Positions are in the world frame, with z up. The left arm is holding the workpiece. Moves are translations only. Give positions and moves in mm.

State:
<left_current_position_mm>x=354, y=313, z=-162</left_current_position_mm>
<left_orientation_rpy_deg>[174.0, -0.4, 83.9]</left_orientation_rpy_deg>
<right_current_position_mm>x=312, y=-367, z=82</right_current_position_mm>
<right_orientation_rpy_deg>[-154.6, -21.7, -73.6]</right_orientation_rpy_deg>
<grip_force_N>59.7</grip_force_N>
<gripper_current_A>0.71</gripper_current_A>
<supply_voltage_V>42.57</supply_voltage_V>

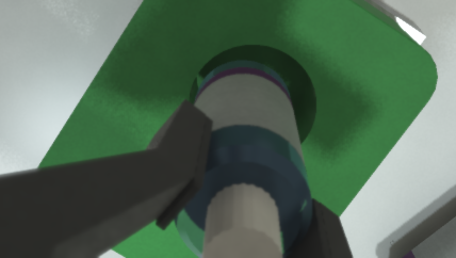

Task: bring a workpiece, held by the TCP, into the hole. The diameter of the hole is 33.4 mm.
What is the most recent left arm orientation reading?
[174.0, -0.4, 83.9]

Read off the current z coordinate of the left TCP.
-162 mm

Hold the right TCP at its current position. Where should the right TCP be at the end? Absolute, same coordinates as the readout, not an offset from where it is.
x=312, y=-367, z=82
